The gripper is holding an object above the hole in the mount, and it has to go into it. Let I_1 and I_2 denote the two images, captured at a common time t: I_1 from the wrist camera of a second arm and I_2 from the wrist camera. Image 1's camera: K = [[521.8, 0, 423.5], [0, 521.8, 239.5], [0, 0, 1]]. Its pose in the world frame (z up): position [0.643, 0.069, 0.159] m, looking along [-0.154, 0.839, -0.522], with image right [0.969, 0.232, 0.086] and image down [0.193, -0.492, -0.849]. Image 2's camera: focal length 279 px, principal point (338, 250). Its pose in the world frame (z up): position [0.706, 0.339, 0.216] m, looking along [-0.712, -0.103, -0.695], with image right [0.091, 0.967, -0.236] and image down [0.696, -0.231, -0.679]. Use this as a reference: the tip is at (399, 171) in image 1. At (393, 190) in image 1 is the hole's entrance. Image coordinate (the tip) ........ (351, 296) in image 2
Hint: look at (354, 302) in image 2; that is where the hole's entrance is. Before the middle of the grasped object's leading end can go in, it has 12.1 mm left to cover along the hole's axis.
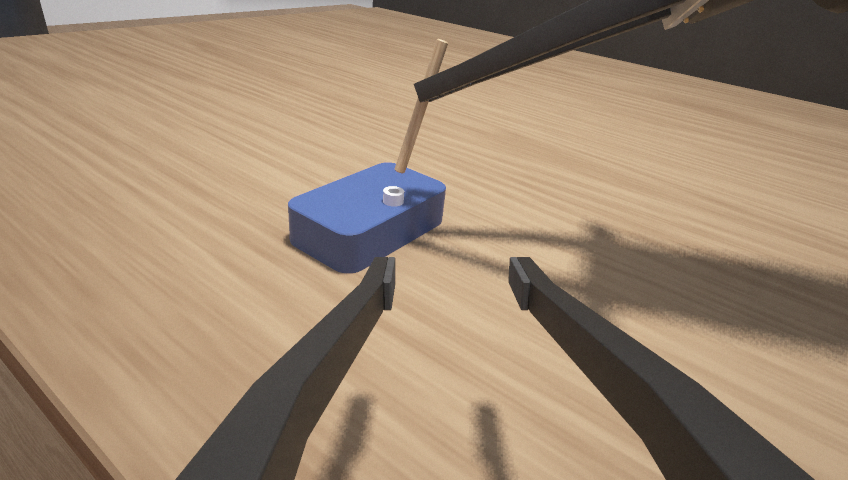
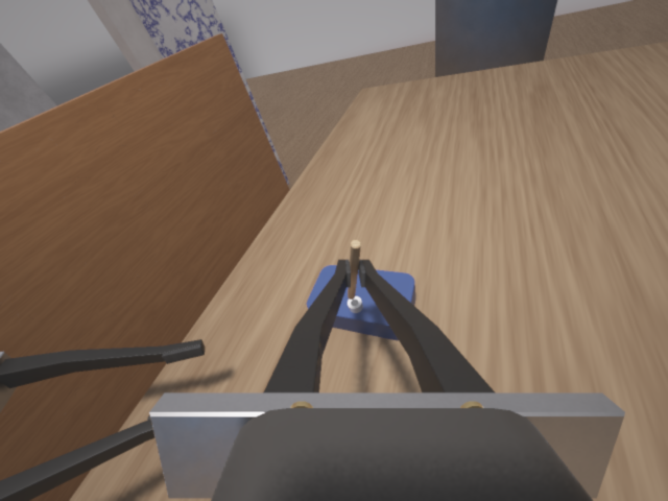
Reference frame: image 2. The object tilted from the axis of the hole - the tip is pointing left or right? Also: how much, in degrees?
Left, 10°

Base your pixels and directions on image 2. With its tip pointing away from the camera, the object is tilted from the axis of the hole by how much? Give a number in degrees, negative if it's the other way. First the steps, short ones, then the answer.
Tip at (351, 296)
50 mm back along its center line: (354, 261)
If it were straight, that would be at (335, 252)
The difference has a component of 13.1 px towards the camera
At about 1.14 px/mm, that's 13.1 / 1.14 = 11.5 mm
Its top leans asin(11.5 / 50) = 13° that way, so its tip points away from the camera
So: 13

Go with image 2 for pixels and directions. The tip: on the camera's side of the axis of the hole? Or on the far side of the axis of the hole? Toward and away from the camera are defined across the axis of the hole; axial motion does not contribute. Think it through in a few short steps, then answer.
Image 2: tip at (351, 296), hole at (354, 302)
Image 1: tip at (399, 171), hole at (393, 190)
Let g be the gap along the axis, d the offset away from image 2's camera, and s the offset to the right in image 2
s ≈ -0.8 mm
In image 2 it looks 5.0 mm out along the axis: 0.57 g + 0.82 d = 5.0
In image 1 it looks 10.4 mm out along the axis: 0.9 g + 0.04 d + 0.44 s = 10.4
Solving: g = 12.0 mm, d = -2.3 mm
So: Camera's side
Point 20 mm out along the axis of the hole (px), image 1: (396, 157)
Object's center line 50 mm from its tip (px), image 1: (429, 79)
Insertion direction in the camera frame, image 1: [-0.09, 0.85, 0.52]
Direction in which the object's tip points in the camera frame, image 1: [-0.32, 0.88, 0.35]
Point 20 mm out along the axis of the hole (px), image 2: (349, 287)
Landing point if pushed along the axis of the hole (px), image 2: (354, 305)
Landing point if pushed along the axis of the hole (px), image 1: (398, 192)
